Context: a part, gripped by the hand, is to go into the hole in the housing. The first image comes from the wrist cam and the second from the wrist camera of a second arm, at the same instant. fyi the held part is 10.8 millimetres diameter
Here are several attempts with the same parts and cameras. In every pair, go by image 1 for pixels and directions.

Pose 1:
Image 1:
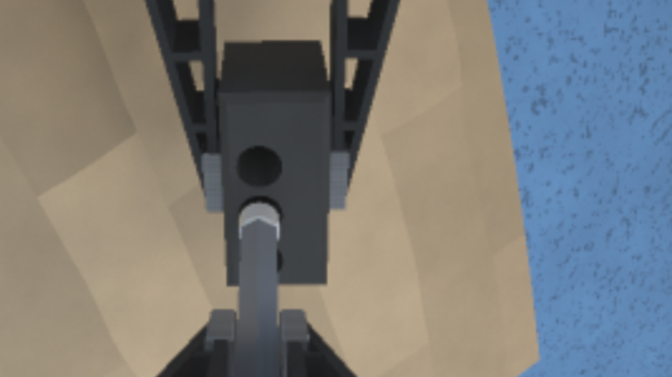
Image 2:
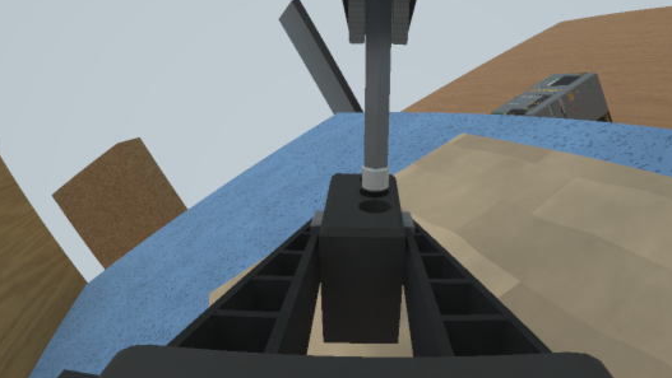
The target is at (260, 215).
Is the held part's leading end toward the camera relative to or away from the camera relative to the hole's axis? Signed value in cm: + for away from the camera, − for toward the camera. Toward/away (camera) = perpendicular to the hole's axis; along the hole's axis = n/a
0.00
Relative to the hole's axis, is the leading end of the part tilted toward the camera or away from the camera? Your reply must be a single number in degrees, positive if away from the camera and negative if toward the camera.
0
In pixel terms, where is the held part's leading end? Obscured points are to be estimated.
(259, 218)

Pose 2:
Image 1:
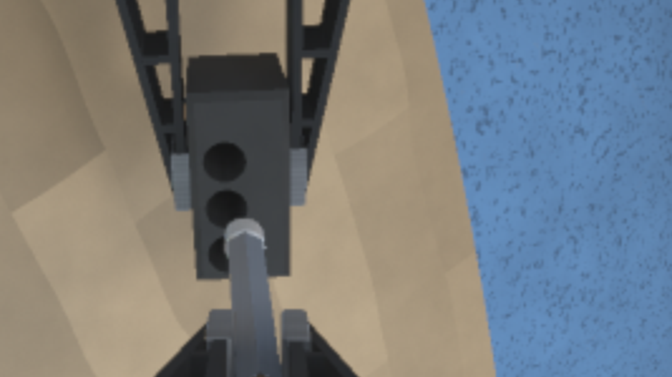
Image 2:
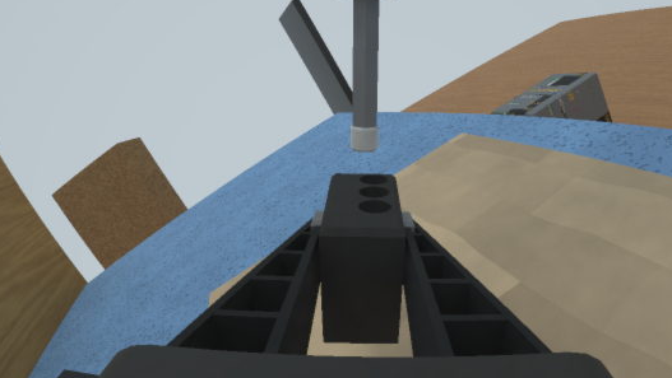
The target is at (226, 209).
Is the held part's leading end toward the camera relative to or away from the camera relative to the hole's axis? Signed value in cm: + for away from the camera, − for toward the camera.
0.04
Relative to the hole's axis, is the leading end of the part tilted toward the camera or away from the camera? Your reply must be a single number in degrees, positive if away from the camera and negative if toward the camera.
0
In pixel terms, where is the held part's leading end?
(243, 234)

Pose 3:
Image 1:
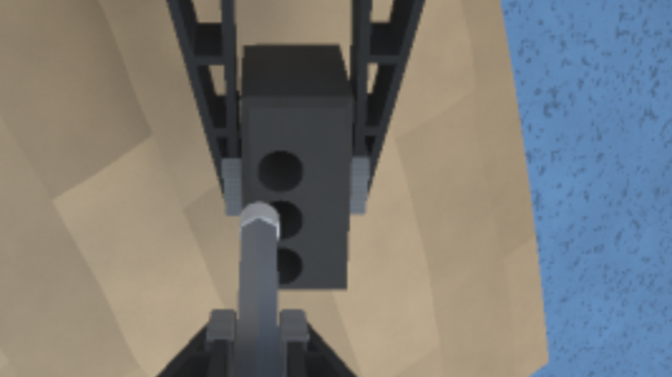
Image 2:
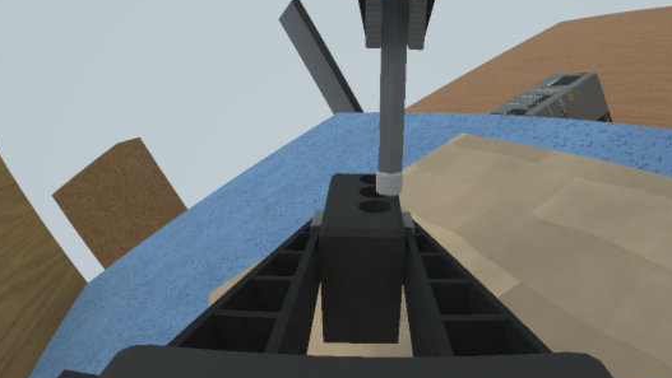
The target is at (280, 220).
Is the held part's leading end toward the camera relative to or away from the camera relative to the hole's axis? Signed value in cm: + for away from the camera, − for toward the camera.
-0.09
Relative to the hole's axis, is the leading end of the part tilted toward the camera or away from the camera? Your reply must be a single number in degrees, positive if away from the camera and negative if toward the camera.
0
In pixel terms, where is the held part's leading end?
(259, 218)

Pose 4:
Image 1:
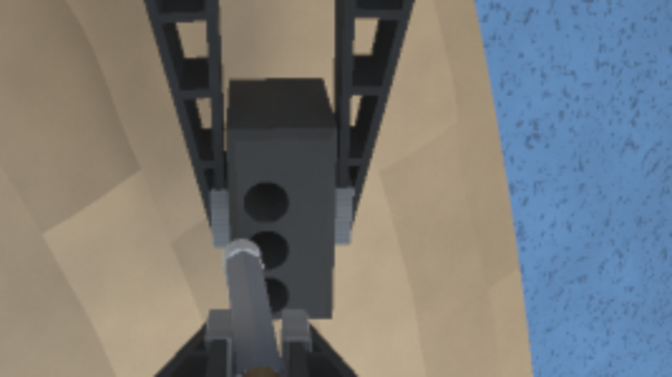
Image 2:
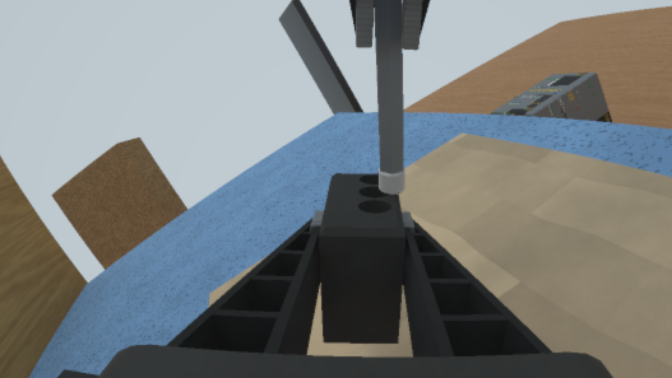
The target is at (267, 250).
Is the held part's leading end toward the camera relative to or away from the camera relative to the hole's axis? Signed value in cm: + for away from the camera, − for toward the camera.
0.11
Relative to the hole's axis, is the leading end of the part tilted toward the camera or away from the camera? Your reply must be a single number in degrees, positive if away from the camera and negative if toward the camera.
8
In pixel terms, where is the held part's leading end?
(241, 255)
